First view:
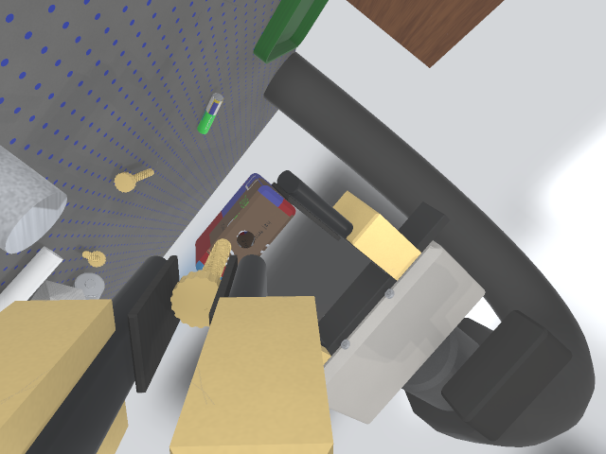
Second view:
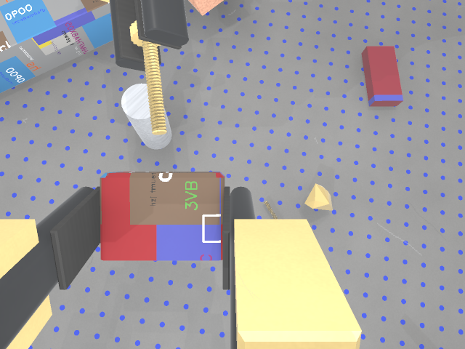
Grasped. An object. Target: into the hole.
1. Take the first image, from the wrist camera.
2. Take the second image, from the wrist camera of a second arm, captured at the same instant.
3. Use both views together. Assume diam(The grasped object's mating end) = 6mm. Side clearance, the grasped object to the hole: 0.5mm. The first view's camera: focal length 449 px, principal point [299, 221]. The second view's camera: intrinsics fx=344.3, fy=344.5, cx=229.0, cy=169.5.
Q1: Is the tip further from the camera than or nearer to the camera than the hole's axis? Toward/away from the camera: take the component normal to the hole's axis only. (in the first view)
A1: nearer
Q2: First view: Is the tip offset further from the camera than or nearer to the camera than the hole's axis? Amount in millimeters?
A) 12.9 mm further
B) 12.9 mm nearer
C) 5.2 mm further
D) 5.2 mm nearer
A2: D
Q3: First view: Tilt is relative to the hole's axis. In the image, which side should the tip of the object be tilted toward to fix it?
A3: Left
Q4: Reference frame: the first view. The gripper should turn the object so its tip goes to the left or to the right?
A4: So the tip goes to the left.
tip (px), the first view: [223, 246]
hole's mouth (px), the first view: [245, 239]
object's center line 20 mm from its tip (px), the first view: [213, 267]
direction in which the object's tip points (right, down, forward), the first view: [-0.02, -0.27, 0.96]
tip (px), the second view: [159, 133]
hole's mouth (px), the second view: [165, 172]
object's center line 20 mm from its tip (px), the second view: [154, 84]
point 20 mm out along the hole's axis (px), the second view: [165, 117]
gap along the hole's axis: 15.1 mm
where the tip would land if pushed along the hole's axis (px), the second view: [159, 171]
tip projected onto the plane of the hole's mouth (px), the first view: [220, 233]
